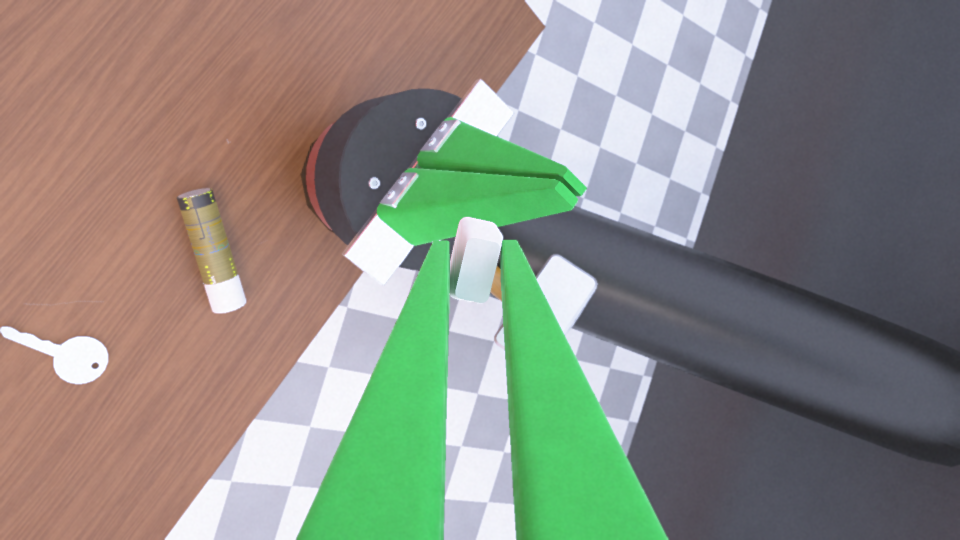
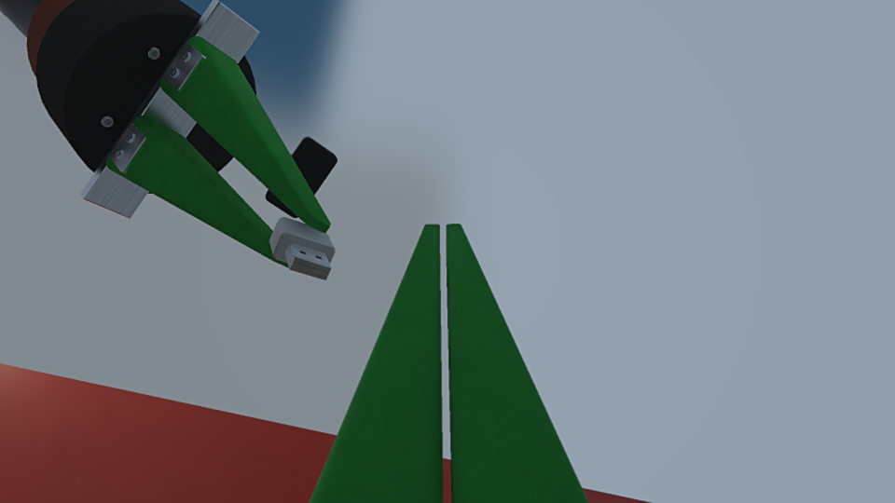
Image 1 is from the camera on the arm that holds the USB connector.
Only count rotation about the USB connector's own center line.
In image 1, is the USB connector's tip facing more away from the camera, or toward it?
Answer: Away
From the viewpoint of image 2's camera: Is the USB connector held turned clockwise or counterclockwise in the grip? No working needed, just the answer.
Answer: Counterclockwise
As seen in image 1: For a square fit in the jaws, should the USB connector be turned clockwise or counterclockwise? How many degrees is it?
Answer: Counterclockwise, 13.5 degrees
